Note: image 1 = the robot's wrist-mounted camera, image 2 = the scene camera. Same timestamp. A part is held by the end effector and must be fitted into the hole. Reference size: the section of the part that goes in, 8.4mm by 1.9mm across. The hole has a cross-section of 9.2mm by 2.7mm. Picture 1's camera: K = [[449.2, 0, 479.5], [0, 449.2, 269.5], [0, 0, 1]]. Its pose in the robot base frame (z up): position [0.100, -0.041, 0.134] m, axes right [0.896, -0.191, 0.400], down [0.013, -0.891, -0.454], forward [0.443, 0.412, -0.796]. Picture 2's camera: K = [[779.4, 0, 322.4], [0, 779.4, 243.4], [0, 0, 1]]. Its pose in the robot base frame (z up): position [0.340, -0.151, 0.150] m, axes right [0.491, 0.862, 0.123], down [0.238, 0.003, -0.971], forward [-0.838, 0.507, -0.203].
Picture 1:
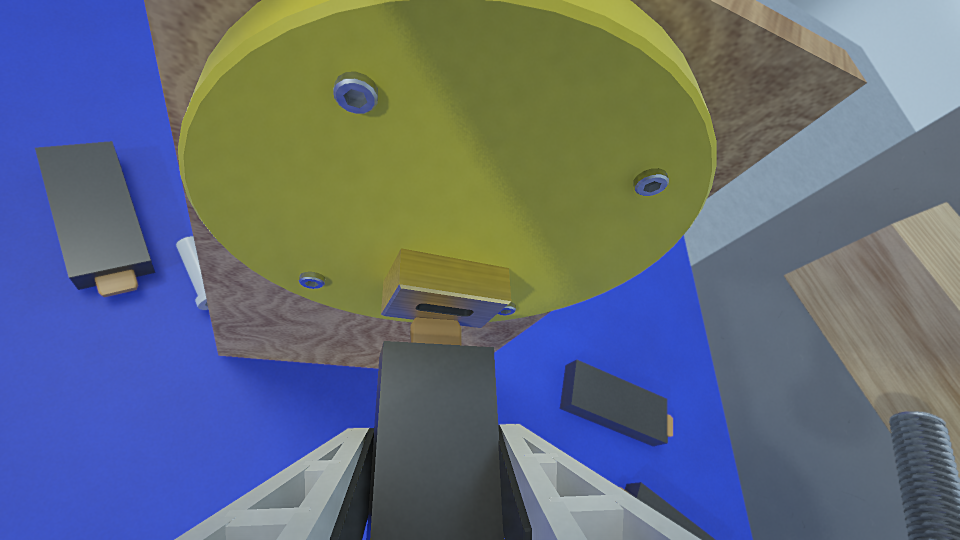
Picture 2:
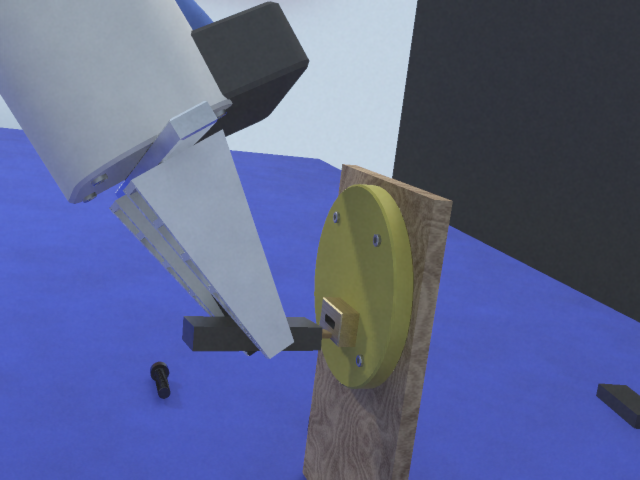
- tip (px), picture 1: (436, 320)
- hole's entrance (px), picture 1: (445, 310)
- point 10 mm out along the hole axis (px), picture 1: (445, 371)
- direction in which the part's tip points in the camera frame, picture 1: [-0.04, -0.88, 0.48]
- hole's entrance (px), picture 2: (329, 321)
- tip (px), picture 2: (327, 333)
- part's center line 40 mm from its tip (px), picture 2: (211, 333)
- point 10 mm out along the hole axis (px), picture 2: (301, 321)
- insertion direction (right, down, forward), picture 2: [0.93, 0.04, 0.36]
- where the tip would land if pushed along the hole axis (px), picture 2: (328, 333)
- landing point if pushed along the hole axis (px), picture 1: (436, 320)
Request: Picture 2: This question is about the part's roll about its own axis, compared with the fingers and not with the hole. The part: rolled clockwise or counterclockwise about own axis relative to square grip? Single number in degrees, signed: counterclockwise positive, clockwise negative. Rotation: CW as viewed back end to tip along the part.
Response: -11
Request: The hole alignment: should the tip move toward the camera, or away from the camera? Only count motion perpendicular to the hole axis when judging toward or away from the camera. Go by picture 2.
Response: toward
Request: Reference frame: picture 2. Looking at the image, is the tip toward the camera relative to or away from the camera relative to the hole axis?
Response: away
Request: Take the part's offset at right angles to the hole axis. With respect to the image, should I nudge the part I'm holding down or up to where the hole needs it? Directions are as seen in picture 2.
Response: up
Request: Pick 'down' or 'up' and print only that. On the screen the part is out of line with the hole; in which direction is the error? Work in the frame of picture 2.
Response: down
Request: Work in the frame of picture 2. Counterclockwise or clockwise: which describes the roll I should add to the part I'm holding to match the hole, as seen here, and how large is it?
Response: Clockwise, 8°.
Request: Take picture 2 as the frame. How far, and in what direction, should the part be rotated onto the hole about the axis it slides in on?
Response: 8 degrees clockwise
